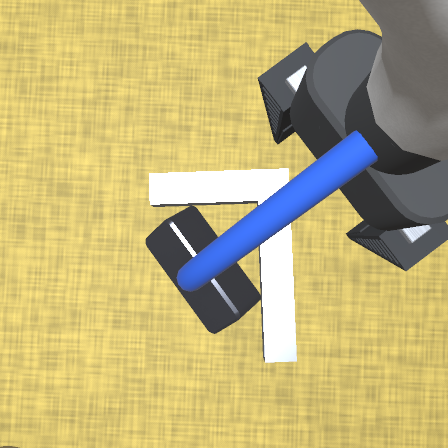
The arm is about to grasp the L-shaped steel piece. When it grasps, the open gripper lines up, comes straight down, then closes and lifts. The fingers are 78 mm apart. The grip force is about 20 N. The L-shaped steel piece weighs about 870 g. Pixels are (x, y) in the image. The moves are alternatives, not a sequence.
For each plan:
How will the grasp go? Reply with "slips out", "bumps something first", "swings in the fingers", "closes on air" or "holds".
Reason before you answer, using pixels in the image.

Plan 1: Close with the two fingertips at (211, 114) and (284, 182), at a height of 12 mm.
Way in: a finger hits the L-shaped steel piece at (278, 189).
Answer: bumps something first

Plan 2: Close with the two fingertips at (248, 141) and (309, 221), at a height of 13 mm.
Way in: clear.
The fingers overlap it by 8 mm from their tips.
They meet a corner or a slope.
That's too steep for friction to hold.
Answer: slips out

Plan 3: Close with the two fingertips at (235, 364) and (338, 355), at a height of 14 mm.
Way in: clear.
The fingers overlap it by 6 mm from their tips.
Width at the pads: 24 mm
Once gripped, the pads press on it head-on.
Weight: about 870 g
Center of mass: (249, 236), 94 mm horizontally from the middle of where it's gripped
That's more twist than the pads can resist.
Answer: swings in the fingers

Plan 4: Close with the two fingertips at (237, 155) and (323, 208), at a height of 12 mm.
Way in: clear.
The fingers overlap it by 9 mm from their tips.
They meet a corner or a slope.
That's too steep for friction to hold.
Answer: slips out

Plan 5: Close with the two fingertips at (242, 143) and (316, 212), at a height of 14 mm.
Way in: clear.
The fingers overlap it by 7 mm from their tips.
They meet a corner or a slope.
That's too steep for friction to hold.
Answer: slips out

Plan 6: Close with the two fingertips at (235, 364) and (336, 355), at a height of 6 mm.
Way in: clear.
The fingers overlap it by 15 mm from their tips.
Width at the pads: 23 mm
Once gripped, the pads press on it head-on.
Weight: about 870 g
Center of mass: (249, 236), 94 mm horizontally from the middle of where it's gripped
That's more twist than the pads can resist.
Answer: swings in the fingers

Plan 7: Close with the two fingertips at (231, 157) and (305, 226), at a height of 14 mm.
Way in: clear.
The fingers overlap it by 7 mm from their tips.
They meet a corner or a slope.
That's too steep for friction to hold.
Answer: slips out

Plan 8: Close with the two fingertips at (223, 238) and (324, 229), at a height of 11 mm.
Way in: clear.
The fingers overlap it by 9 mm from their tips.
Width at the pads: 24 mm
Once gripped, the pads press on it head-on.
Weight: about 870 g
Center of mass: (249, 236), 19 mm horizontally from the middle of where it's gripped
The pads can hold that.
Answer: holds
